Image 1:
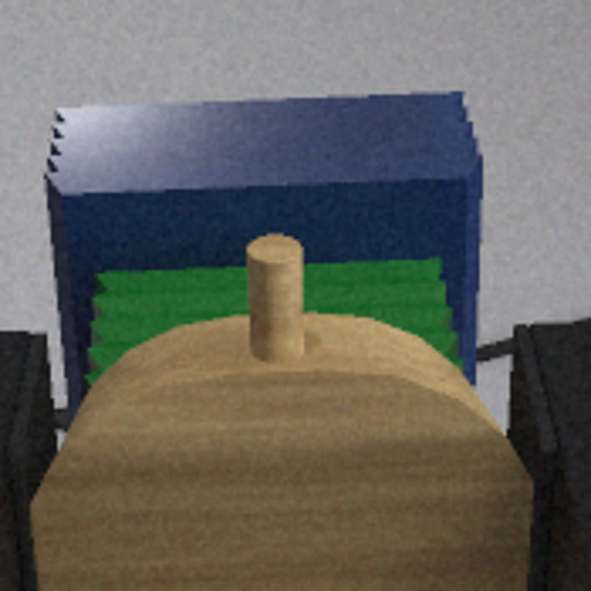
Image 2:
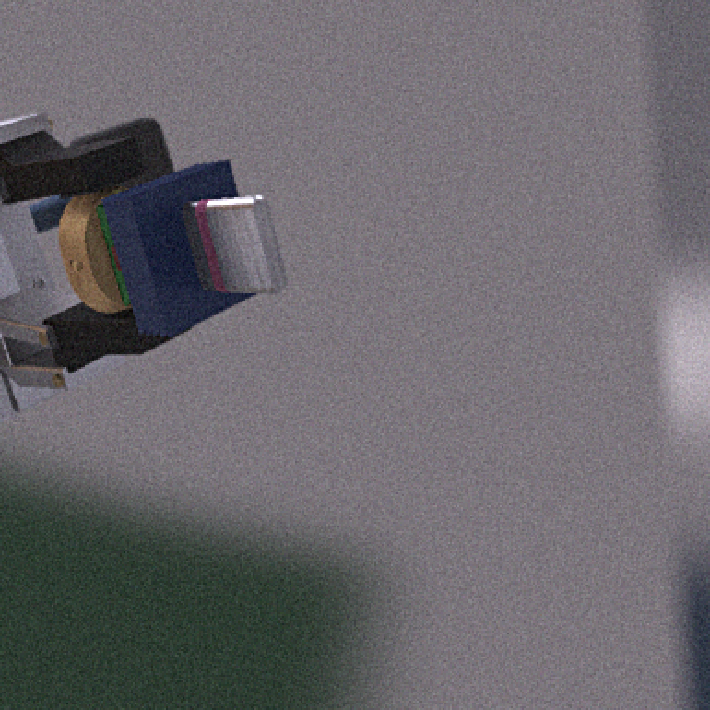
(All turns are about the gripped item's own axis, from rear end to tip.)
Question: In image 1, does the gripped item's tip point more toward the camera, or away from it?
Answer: Away
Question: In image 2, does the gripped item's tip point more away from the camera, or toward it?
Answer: Toward
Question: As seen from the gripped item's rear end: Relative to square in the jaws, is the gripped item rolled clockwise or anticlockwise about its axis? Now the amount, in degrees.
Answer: 0 degrees
